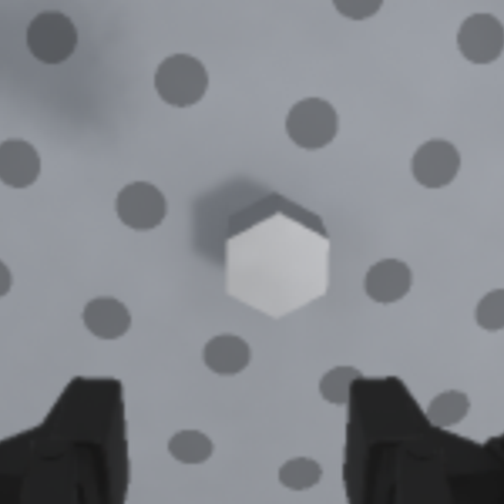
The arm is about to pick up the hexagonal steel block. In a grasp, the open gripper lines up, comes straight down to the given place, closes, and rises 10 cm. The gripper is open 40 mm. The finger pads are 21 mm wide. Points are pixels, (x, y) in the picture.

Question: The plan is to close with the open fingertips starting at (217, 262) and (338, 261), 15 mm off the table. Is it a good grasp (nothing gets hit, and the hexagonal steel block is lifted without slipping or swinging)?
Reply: Yes
